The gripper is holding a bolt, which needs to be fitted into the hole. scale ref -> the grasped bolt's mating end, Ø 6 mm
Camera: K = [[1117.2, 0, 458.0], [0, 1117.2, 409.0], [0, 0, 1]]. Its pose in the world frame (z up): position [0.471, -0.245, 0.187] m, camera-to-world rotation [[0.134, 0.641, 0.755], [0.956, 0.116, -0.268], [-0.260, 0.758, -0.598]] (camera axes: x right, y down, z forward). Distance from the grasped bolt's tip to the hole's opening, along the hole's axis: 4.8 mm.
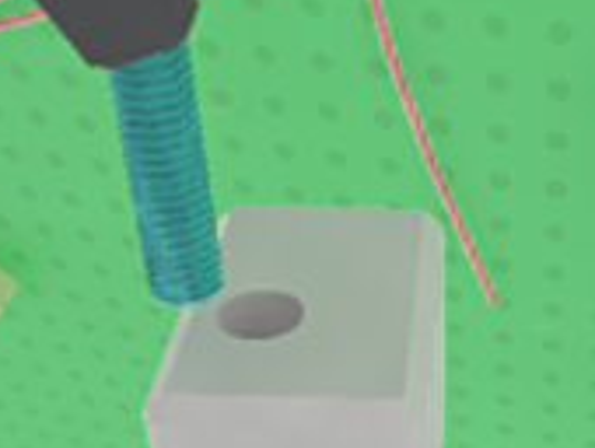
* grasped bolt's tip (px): [187, 288]
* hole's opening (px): [260, 314]
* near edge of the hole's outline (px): [265, 339]
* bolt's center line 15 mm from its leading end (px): [156, 108]
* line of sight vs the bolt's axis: 58°
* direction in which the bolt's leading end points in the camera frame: [-0.01, 0.78, 0.63]
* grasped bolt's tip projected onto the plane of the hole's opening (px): [196, 337]
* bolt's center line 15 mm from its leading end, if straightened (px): [156, 108]

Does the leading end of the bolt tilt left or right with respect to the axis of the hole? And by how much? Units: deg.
0°

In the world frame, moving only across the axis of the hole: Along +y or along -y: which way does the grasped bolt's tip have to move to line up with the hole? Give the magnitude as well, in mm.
+y, 3.6 mm

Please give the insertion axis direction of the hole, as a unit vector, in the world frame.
[0.97, -0.08, 0.22]

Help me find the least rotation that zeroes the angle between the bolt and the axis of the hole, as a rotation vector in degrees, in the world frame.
[0, 0, 0]

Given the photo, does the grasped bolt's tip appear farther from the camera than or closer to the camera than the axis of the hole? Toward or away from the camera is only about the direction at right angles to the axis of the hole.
closer

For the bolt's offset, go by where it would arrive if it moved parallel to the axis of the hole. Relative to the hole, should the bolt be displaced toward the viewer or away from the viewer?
Away from the viewer

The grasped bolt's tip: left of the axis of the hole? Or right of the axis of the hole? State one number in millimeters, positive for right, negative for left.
-5.4

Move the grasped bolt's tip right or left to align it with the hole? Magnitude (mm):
right, 5.4 mm
